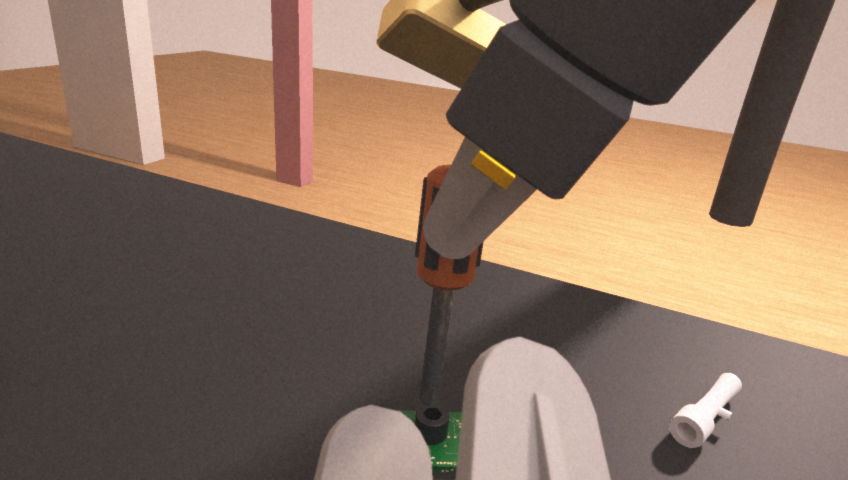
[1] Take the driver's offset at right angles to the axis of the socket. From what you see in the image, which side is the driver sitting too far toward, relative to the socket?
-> The left
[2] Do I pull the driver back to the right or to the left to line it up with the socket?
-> right
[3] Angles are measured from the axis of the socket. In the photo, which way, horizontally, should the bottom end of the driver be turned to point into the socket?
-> Right
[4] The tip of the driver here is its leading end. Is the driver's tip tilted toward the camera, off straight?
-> Yes.
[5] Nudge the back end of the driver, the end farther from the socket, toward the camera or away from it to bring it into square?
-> Toward the camera
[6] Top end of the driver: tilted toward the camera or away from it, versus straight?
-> Away
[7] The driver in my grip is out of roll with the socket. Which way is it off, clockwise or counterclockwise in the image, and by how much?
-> Clockwise, by 17°.
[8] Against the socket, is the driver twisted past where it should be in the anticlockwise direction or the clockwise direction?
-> clockwise
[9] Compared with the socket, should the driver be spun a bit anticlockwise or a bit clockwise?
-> anticlockwise
